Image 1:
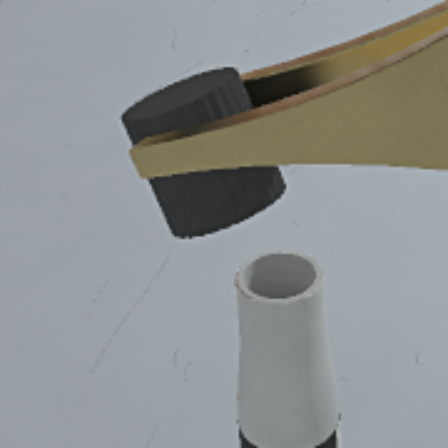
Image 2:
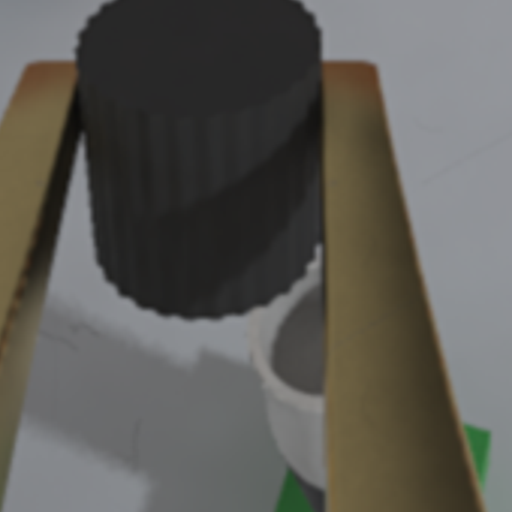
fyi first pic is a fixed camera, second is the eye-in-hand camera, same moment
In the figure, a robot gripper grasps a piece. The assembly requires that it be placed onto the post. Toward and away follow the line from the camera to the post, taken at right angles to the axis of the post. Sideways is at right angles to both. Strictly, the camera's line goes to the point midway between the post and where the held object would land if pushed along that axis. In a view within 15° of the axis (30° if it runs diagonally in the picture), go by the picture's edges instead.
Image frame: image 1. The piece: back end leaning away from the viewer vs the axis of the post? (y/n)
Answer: Yes
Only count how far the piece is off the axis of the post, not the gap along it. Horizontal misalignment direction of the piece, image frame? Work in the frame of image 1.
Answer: left
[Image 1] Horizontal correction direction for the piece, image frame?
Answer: right
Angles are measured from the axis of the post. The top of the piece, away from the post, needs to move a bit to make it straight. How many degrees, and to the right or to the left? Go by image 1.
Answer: 18° to the right
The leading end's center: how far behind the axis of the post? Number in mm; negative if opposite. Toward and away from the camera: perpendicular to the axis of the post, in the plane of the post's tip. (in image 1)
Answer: -6
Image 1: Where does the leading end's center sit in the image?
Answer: x=229, y=209
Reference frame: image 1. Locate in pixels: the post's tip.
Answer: x=279, y=275
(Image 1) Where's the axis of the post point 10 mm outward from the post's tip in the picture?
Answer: x=277, y=237
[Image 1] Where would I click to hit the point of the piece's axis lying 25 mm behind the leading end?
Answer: x=180, y=95
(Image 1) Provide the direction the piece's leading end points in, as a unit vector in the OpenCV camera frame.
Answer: [0.36, 0.89, 0.26]
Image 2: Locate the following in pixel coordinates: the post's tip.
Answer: x=321, y=329
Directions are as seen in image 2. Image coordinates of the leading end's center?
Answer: x=207, y=233
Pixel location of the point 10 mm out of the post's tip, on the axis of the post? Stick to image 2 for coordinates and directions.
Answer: x=313, y=303
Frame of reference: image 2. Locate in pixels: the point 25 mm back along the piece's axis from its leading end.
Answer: x=199, y=43
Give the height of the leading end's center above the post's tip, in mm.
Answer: 23 mm
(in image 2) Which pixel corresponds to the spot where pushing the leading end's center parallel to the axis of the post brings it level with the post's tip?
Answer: x=238, y=298
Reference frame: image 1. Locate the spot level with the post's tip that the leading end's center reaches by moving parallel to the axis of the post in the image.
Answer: x=236, y=297
